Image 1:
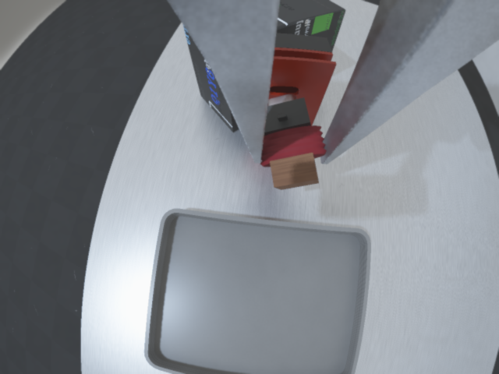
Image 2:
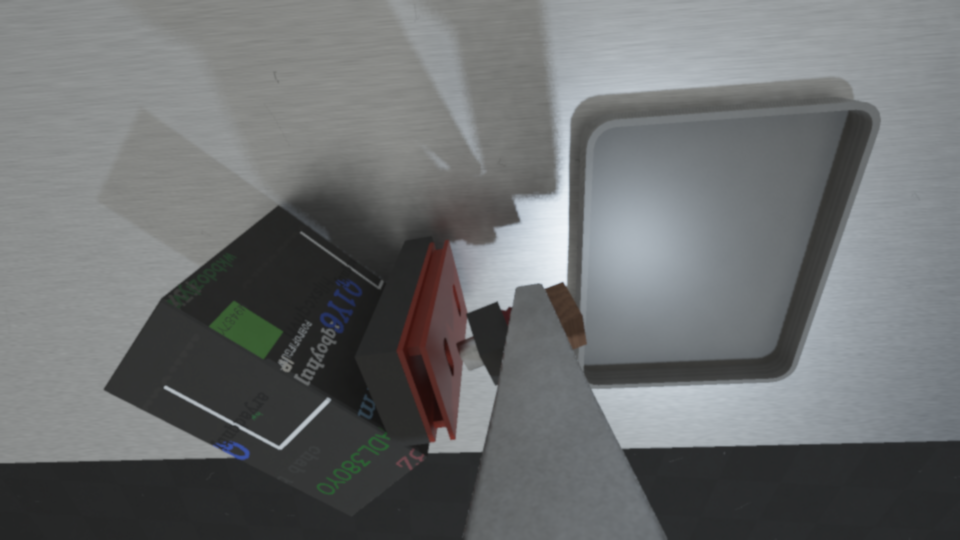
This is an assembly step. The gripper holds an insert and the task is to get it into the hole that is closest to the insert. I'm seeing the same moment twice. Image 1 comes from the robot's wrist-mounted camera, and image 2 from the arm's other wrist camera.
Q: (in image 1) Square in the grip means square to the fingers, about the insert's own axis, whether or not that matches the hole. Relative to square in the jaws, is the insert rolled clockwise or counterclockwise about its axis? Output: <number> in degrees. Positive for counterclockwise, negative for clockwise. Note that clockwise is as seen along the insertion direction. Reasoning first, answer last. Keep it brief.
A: Across its tip, its midline runs from (267,102) to (295,95)
Square in the fingers, that would run from (267,100) to (294,97)
So it's rolled about 19° counterclockwise
=> 19

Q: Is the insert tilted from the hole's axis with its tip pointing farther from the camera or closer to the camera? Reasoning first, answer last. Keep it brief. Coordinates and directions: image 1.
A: If it were straight, the insert would be seen about 49° from end-on
It's seen about 62° from end-on
Its rear end leans 62 - 49 = 13° farther from the camera, so its tip points closer to the camera
=> Closer

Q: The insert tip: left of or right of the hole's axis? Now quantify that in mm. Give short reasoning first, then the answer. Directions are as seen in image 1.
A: Tip at (281,98), hole at (284,91)
Gap along the axis ≈ 4.2 mm
Pushed straight in, it lands at (280,92)
Its miss has a component of 3.6 px left
Scale that way ≈ 2.16 px/mm
Offset = 3.6 / 2.16 = 1.7 mm
=> 1.7 mm left

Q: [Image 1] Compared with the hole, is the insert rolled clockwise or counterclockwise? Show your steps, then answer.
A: Across its tip, its midline runs from (267,102) to (295,95)
Matched to the hole, that would run from (267,100) to (294,97)
So it's rolled about 20° counterclockwise
=> Counterclockwise

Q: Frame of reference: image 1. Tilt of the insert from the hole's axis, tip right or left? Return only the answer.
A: Left

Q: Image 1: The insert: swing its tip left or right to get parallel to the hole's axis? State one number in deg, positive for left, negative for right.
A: -6
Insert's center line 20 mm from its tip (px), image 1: (289,139)
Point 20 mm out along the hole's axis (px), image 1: (287,126)
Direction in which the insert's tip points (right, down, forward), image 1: [-0.14, -0.98, 0.13]
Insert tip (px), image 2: (462,357)
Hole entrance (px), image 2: (449,357)
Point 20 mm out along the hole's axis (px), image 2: (509,348)
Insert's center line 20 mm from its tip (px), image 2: (519,335)
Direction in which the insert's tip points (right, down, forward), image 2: [-0.93, 0.37, 0.00]
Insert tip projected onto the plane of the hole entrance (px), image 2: (450,359)
